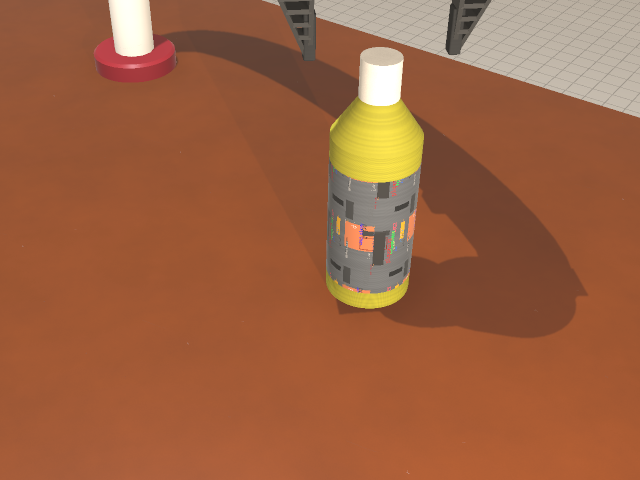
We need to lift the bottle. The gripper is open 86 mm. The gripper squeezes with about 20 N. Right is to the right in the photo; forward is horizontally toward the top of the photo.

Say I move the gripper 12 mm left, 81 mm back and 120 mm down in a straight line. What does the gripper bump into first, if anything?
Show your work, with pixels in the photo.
Path of the gripper's tip: (381, 54) to (358, 279)
Height above the table: 193 mm to 72 mm
Nothing is in the way.
Answer: Nothing
